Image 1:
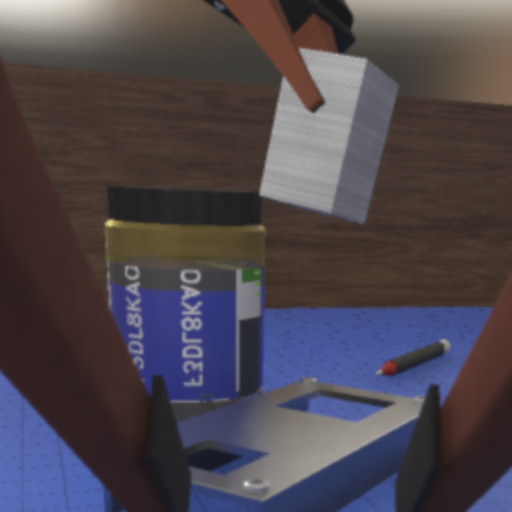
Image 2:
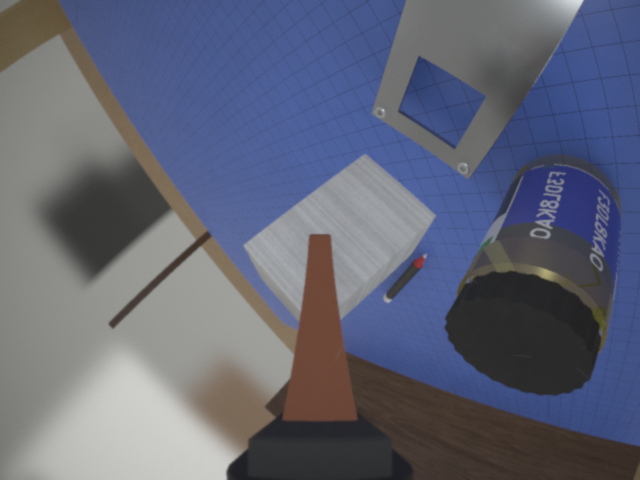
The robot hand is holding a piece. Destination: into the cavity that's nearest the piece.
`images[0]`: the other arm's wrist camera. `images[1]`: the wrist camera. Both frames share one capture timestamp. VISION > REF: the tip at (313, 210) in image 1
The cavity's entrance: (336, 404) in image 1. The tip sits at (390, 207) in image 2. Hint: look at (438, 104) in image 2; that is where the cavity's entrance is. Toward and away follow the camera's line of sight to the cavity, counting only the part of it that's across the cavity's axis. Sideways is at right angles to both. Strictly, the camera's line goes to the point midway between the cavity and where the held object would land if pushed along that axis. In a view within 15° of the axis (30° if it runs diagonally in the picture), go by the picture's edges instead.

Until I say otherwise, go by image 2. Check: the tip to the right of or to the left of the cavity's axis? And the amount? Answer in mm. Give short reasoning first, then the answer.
Tip at (390, 207), cavity at (438, 104)
Gap along the axis ≈ 66.6 mm
Pushed straight in, it lands at (463, 121)
Its miss has a component of 30.3 px right
Scale that way ≈ 2.21 px/mm
Offset = 30.3 / 2.21 = 13.7 mm
Answer: 13.7 mm right
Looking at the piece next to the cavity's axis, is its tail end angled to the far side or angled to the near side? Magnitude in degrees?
10 deg to the far side
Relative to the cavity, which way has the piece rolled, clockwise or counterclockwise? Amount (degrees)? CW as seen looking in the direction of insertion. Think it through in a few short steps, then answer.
Across its tip, its midline runs from (360, 179) to (422, 236)
Matched to the cavity, that would run from (360, 179) to (422, 237)
So it's rolled about 2° counterclockwise
Answer: 2 deg counterclockwise
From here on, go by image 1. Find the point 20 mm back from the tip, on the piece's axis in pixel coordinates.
(327, 147)
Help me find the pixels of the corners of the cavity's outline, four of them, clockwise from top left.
(273, 406), (319, 388), (397, 402), (356, 422)
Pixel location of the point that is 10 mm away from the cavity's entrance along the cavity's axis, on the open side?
(338, 377)
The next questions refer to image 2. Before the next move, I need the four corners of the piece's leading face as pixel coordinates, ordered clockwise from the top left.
(365, 153), (436, 215), (411, 253), (356, 201)
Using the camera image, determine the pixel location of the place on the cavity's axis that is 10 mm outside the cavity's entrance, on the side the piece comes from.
(429, 112)
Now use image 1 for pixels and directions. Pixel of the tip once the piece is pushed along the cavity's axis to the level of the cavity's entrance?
(305, 398)
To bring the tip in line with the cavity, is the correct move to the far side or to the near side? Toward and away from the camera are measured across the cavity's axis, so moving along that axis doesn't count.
near side
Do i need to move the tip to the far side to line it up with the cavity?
no
